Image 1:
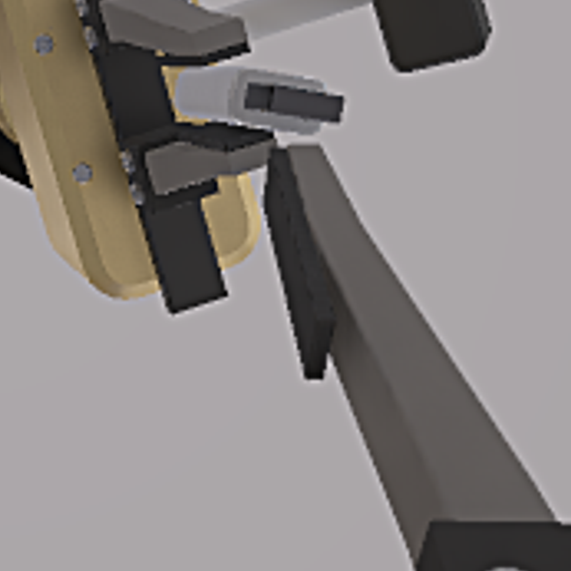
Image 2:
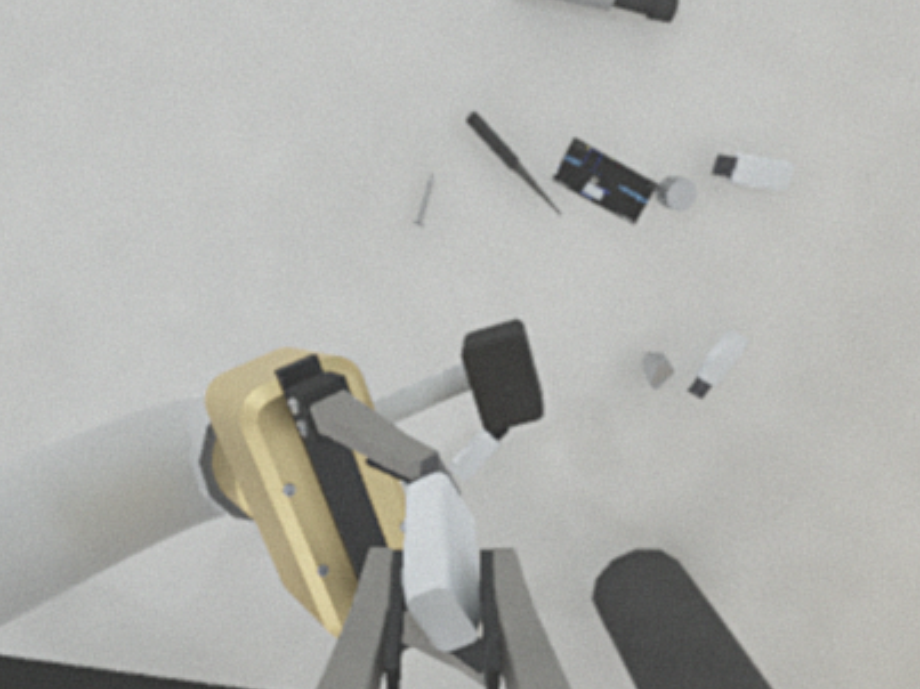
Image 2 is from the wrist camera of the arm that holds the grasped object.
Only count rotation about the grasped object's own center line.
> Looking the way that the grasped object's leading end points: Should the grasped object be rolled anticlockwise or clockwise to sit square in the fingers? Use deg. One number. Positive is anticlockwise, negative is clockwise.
-27

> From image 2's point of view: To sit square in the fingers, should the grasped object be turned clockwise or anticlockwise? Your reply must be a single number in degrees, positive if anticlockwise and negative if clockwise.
-27

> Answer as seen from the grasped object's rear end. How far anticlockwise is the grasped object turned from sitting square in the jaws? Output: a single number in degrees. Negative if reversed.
+27

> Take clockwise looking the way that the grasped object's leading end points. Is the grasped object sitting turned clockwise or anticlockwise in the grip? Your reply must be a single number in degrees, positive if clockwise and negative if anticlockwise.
-27
